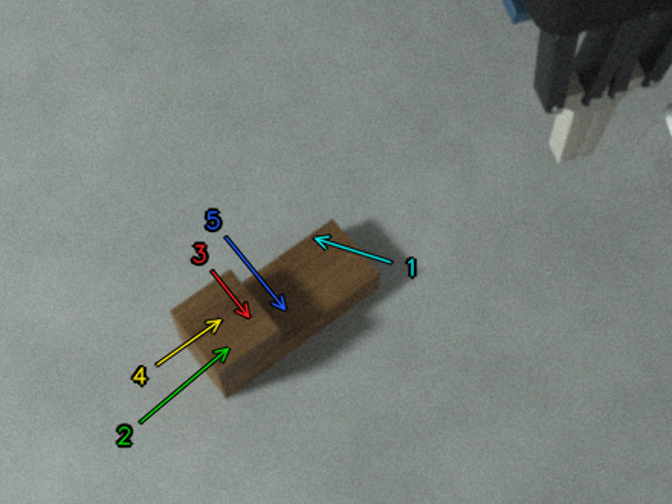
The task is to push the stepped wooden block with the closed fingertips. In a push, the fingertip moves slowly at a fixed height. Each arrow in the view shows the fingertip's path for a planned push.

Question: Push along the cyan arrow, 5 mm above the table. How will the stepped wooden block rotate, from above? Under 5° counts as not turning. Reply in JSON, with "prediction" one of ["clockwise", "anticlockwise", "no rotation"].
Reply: {"prediction": "anticlockwise"}
